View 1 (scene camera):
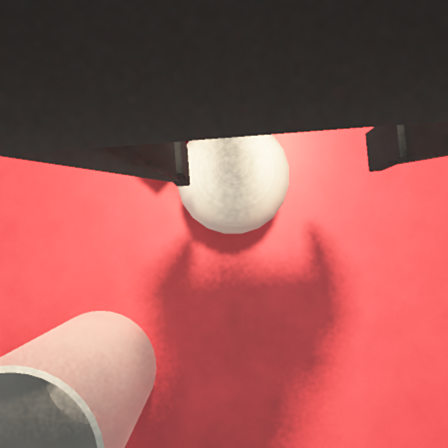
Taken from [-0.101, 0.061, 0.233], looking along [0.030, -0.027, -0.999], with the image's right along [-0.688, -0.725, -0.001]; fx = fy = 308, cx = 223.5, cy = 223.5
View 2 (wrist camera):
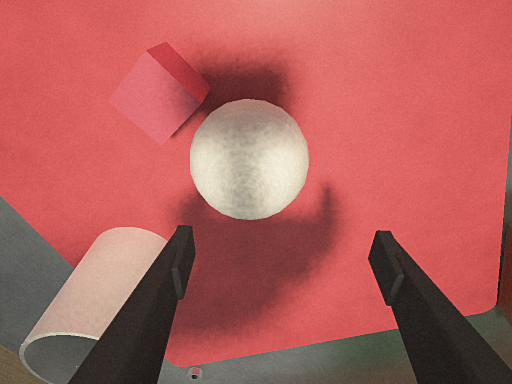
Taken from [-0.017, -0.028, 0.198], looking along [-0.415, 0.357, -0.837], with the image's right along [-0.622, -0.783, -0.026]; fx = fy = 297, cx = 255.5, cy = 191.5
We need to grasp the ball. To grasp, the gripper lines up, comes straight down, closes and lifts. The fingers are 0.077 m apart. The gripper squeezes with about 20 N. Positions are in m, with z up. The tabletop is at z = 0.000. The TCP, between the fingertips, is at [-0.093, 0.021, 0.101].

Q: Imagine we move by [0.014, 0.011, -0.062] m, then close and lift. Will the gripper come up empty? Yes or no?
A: No
